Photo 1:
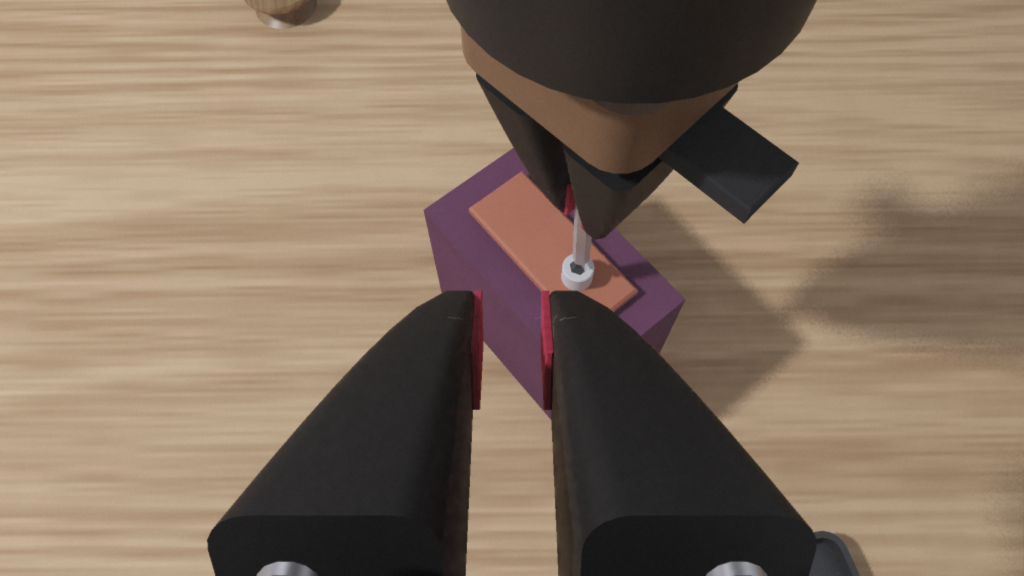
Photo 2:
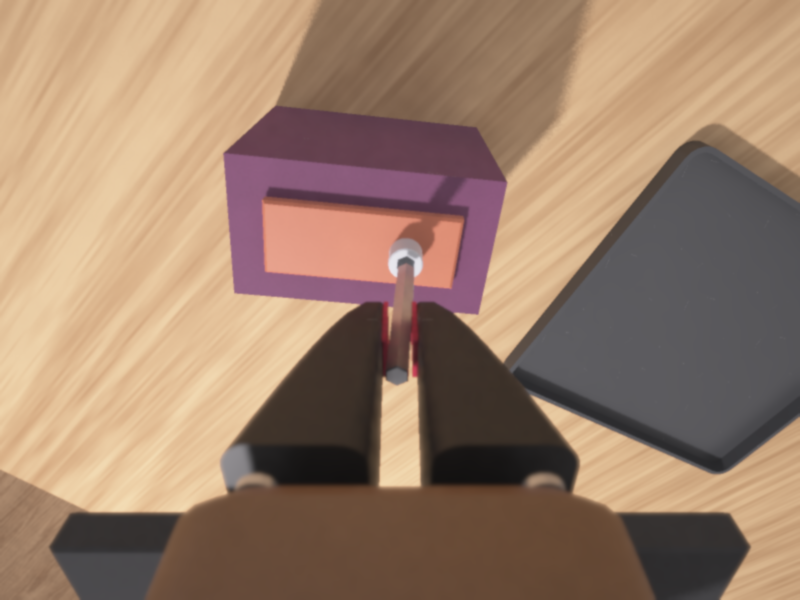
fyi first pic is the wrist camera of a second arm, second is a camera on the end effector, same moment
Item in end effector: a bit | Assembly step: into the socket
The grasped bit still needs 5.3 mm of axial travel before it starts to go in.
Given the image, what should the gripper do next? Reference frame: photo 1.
Tilt the bit's rear end 2 degrees right, pivoting on its tip. Turn it 6 degrees clockwise, as seen from its rear end. Then push it straight in.
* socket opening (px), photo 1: (578, 266)
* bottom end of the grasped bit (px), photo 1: (581, 258)
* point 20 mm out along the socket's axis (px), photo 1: (582, 238)
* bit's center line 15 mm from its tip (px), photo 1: (582, 235)
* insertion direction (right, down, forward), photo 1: [0.01, 0.41, 0.91]
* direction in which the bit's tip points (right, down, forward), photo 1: [0.05, 0.44, 0.90]
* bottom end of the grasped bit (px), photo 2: (406, 271)
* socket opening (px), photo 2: (405, 264)
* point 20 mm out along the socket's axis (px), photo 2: (406, 298)
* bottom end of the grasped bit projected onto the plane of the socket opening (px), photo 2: (406, 263)
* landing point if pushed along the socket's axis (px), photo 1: (579, 265)
